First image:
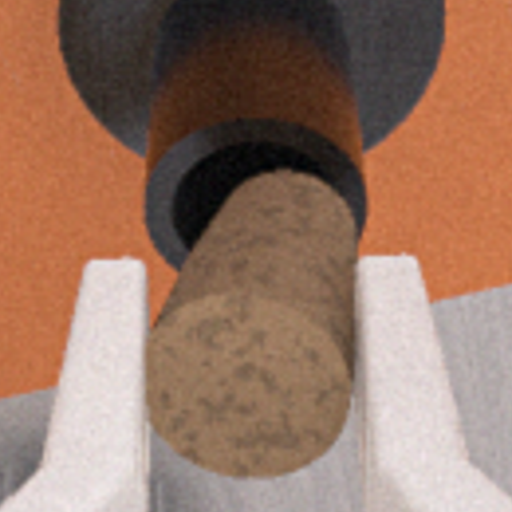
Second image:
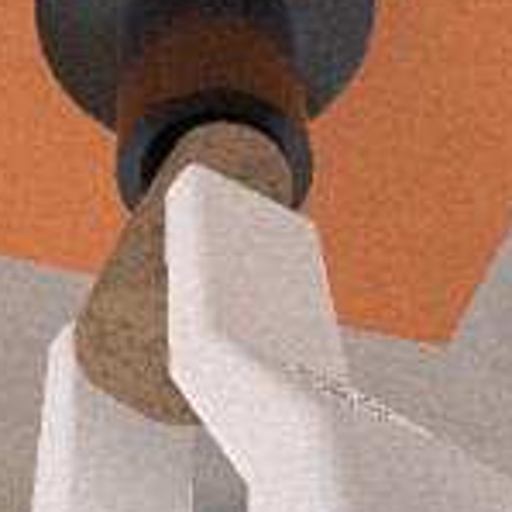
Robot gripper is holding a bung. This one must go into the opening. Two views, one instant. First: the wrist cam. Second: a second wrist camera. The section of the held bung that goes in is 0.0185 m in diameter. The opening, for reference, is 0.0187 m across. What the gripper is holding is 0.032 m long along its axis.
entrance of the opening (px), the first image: (255, 211)
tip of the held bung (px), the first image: (287, 235)
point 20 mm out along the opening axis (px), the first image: (258, 331)
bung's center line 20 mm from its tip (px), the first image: (262, 324)
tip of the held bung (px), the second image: (231, 175)
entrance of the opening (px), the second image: (214, 172)
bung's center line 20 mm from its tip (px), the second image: (191, 282)
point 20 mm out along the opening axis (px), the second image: (220, 277)
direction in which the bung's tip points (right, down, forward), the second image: [0.24, -0.62, 0.74]
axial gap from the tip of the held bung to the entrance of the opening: 4.4 mm
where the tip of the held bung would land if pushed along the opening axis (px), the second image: (229, 153)
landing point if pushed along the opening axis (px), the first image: (286, 211)
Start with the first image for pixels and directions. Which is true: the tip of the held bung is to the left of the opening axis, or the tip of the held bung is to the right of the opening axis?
right
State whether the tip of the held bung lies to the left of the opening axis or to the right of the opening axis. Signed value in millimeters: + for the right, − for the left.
3.4
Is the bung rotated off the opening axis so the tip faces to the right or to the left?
right
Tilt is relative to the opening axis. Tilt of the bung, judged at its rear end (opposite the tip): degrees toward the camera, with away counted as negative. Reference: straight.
12.8°
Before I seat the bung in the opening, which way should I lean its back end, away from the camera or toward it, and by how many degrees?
Away from the camera, by 12.8 degrees.
